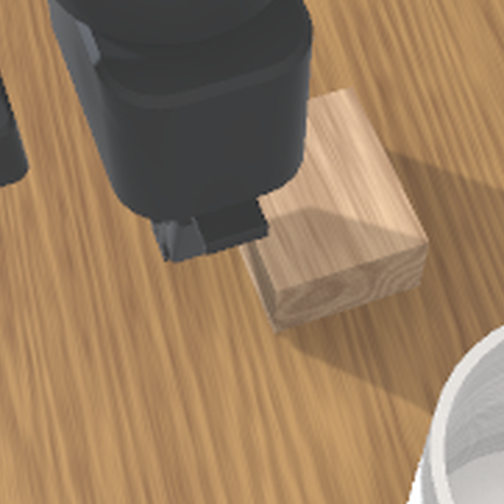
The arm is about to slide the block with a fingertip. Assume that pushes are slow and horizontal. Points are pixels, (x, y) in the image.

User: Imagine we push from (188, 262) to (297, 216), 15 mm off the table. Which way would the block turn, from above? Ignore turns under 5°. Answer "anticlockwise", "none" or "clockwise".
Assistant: none
